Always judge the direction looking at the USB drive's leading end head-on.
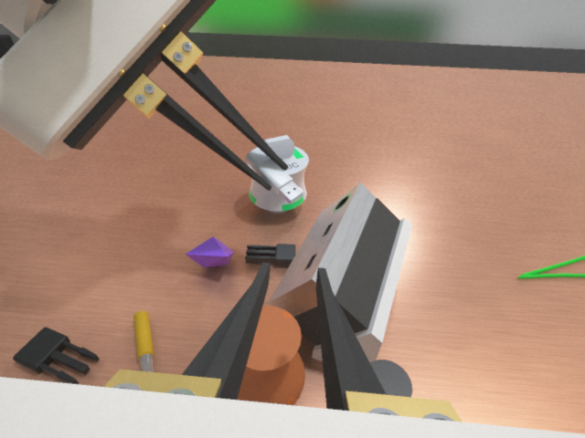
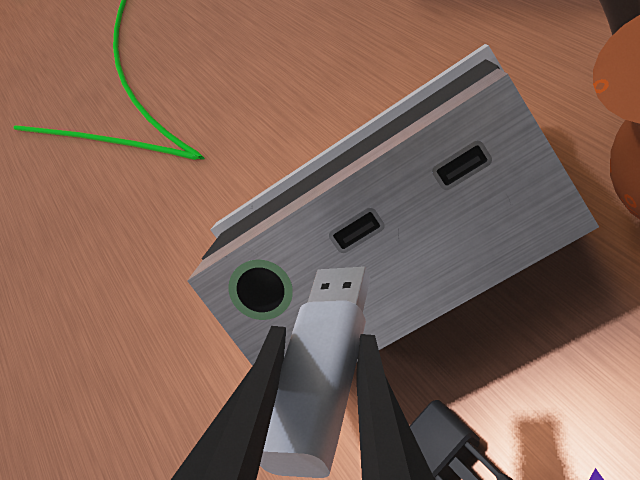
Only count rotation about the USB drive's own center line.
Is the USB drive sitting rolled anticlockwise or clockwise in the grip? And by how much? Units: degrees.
clockwise, 22 degrees

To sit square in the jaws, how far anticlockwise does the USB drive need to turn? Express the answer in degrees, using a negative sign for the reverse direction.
22
